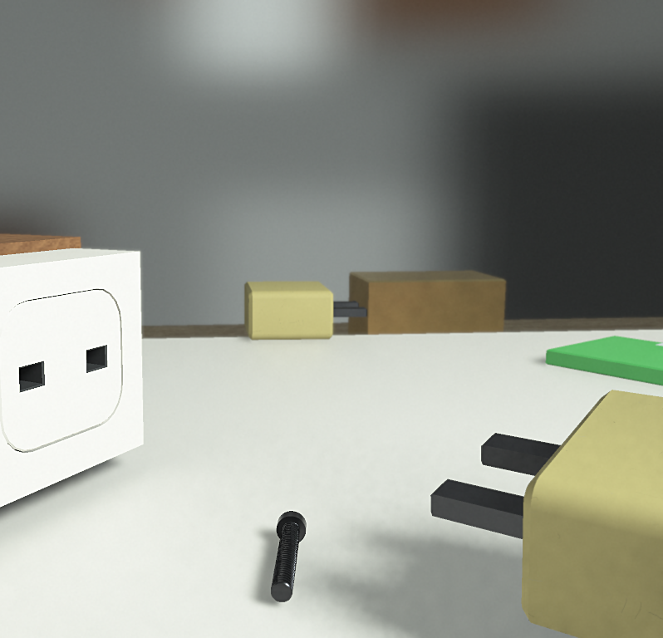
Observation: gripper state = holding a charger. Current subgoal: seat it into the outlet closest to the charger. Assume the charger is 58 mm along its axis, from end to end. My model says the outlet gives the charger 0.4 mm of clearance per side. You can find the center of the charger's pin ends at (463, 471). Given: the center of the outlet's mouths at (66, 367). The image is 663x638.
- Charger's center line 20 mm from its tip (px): (579, 496)
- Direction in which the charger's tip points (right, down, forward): [-0.80, -0.11, 0.59]
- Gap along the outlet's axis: 91.3 mm
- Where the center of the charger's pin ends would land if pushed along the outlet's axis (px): (68, 405)
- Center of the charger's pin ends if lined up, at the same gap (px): (464, 422)
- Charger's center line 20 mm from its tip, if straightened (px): (582, 490)
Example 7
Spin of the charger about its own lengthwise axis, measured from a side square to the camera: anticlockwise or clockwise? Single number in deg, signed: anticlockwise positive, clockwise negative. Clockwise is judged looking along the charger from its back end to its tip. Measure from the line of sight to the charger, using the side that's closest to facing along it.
28
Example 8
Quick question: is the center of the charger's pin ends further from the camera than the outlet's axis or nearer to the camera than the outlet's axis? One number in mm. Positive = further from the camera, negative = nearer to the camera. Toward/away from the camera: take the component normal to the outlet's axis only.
3.1
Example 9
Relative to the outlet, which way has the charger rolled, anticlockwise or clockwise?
Anticlockwise
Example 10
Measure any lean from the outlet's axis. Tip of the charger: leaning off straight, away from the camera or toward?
Away
